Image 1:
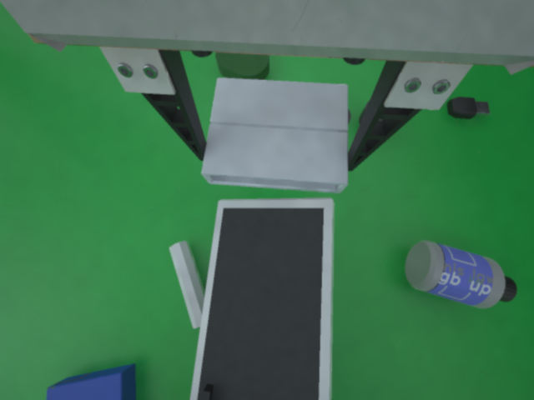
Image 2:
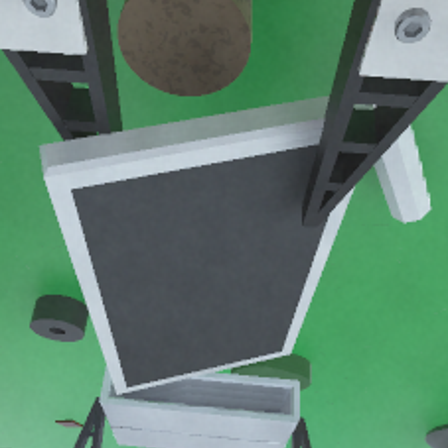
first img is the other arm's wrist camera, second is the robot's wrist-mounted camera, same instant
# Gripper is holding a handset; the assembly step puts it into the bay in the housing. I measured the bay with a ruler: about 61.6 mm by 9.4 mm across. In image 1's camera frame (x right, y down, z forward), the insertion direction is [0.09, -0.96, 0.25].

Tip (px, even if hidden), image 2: (202, 365)

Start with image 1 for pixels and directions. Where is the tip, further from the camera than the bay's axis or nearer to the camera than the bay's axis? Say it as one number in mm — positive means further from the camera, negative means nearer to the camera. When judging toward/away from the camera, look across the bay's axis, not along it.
7.1
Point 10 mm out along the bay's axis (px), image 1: (271, 203)
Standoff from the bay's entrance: 6.3 mm

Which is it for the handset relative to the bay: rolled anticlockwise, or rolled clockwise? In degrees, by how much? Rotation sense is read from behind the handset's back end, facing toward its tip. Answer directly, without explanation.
20.0 degrees anticlockwise

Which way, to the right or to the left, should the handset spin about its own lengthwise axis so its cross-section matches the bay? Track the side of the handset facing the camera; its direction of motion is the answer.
Right
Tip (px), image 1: (272, 200)
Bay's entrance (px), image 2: (200, 391)
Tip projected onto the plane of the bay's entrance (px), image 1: (273, 188)
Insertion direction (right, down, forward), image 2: [-0.01, 0.50, 0.87]
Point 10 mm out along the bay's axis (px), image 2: (201, 381)
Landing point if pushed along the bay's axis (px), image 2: (202, 372)

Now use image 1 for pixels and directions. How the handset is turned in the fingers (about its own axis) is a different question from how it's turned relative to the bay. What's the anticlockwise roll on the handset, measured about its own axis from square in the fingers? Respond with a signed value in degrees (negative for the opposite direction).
20.0
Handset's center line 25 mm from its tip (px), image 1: (268, 250)
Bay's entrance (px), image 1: (273, 183)
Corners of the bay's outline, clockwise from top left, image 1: (208, 175), (340, 185), (335, 191), (213, 182)
